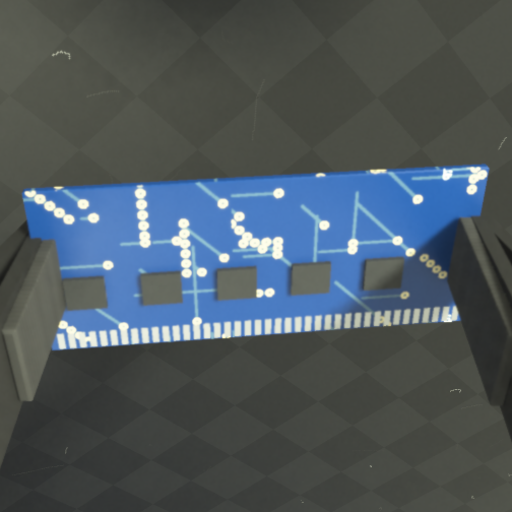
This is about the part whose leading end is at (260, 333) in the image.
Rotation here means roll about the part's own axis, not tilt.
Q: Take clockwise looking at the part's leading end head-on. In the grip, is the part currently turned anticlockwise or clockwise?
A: Clockwise
